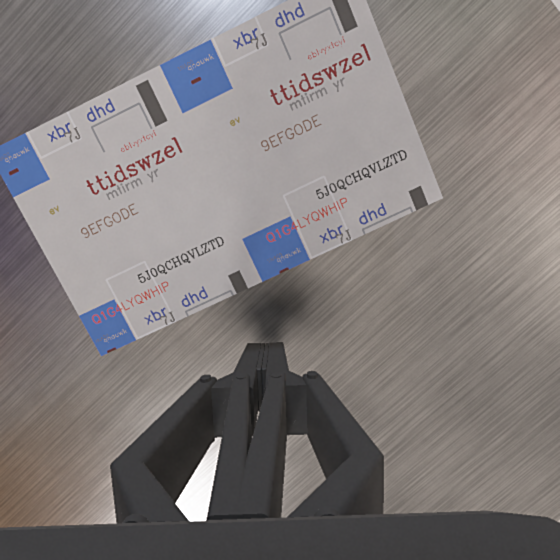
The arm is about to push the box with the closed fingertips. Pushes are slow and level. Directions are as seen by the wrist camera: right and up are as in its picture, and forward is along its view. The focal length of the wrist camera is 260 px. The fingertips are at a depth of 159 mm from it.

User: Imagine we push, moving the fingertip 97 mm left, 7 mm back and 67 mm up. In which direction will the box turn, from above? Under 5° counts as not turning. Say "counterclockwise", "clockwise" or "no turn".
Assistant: clockwise

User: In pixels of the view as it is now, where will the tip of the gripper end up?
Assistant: (98, 249)

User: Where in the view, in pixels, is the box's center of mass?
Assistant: (230, 190)

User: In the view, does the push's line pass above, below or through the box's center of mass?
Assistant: Below it

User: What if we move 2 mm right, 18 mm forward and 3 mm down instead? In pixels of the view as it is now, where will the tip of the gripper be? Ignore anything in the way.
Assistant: (269, 356)
